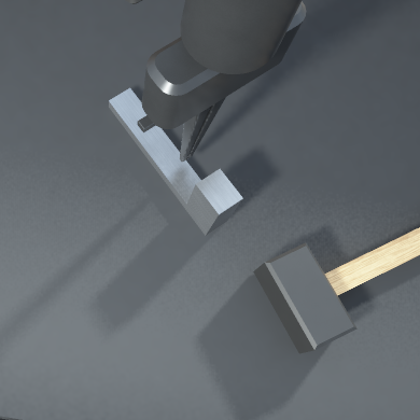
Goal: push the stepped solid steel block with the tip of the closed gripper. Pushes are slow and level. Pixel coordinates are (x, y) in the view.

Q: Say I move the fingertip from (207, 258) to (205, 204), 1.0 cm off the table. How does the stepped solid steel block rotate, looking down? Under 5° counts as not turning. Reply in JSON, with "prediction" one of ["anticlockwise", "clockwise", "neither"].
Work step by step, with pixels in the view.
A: In the view, it goes mostly up.
The center of mass is at (187, 178). Projected to the push's height, it's at (185, 182).
The push's line passes right of the center of mass.
Pushing up, right of the center of mass, turns it counterclockwise.
Answer: {"prediction": "anticlockwise"}
